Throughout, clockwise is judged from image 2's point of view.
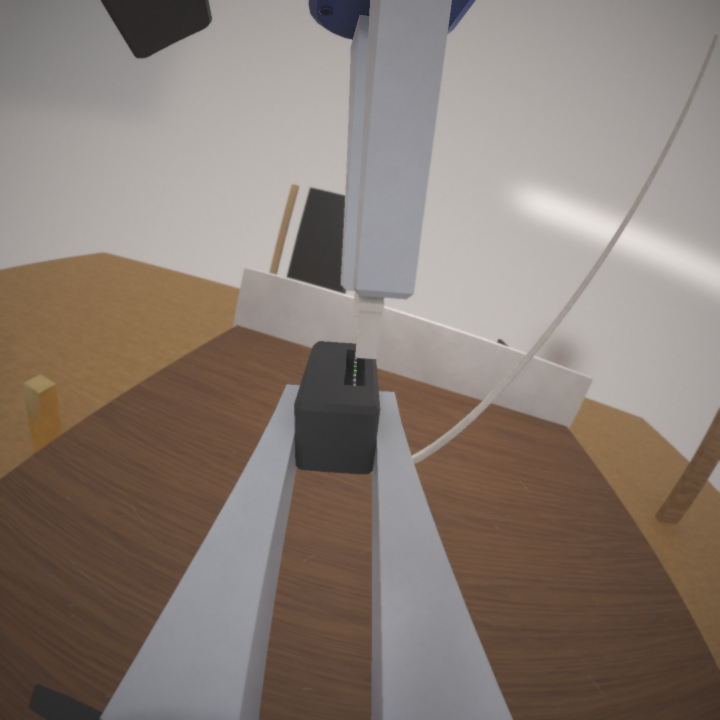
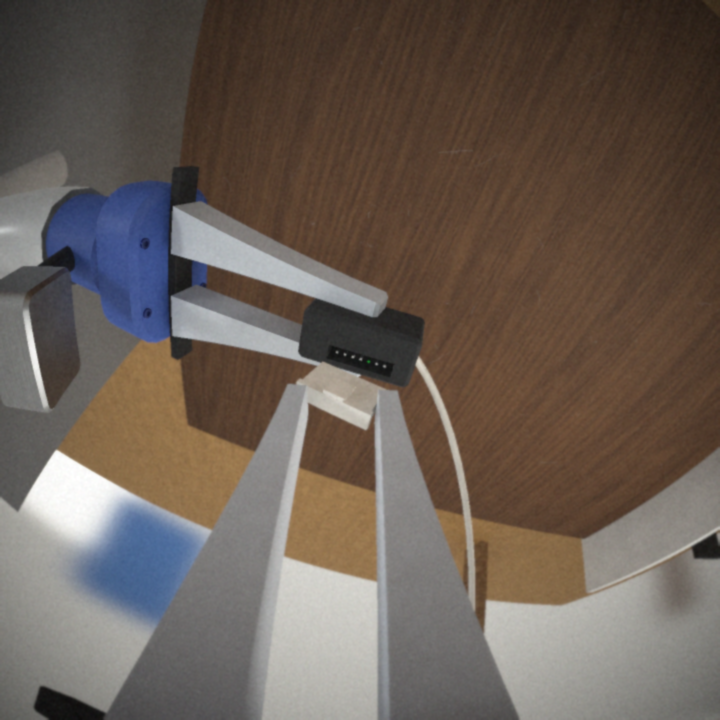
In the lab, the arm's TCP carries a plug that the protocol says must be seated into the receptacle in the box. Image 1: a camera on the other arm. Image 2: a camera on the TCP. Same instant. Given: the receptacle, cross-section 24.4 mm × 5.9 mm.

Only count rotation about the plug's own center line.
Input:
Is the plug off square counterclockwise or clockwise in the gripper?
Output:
Clockwise
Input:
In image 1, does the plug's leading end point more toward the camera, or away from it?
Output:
Away
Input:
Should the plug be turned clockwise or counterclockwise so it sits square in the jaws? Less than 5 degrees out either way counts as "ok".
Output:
Counterclockwise
